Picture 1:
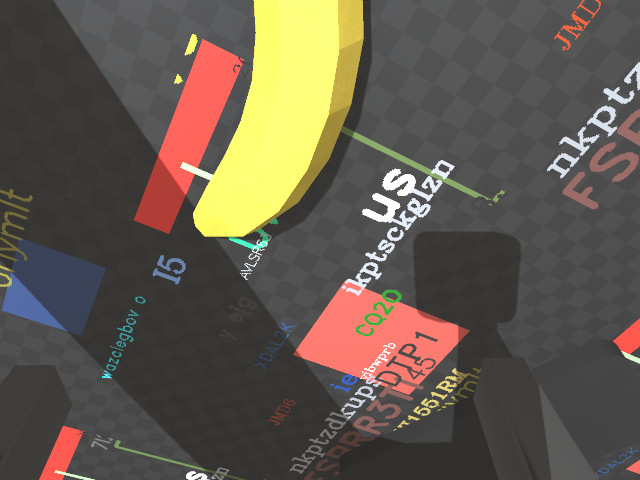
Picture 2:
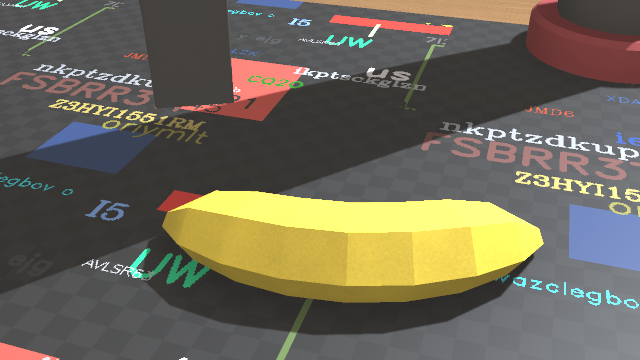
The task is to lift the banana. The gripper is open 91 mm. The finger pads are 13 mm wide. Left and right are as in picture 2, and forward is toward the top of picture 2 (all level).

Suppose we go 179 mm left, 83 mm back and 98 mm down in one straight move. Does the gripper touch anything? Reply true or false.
true
